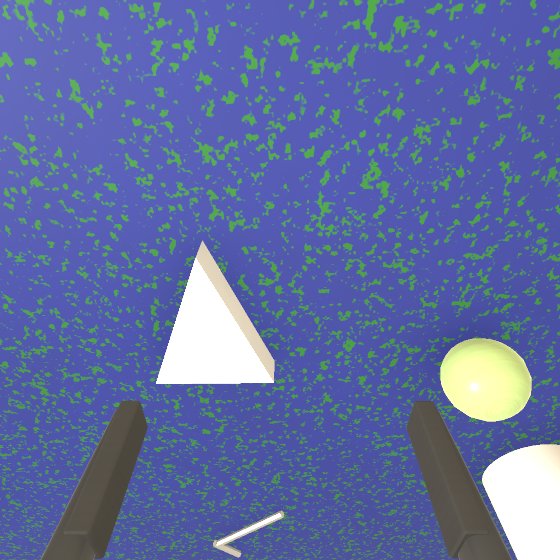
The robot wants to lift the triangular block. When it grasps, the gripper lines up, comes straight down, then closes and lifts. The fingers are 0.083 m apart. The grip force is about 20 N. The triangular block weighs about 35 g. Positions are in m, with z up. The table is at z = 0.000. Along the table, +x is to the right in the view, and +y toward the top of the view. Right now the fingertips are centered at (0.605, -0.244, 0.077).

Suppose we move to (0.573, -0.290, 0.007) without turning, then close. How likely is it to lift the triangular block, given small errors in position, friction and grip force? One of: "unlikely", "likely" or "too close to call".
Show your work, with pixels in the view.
Open fingertips: (141, 361) and (295, 362)
Their height above the table: 0.007 m
Way in: clear.
The fingers overlap it by 0.009 m from their tips.
Width at the pads: 0.061 m
Once gripped, the pads press on it about 10° from head-on.
Weight: about 35 g
Center of mass: (211, 336), 0.019 m horizontally from the middle of where it's gripped
The pads can hold that.
Answer: likely

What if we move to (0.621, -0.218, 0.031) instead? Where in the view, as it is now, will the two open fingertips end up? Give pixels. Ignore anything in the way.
(208, 268) and (427, 268)

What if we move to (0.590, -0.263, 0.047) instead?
(138, 384) and (340, 384)
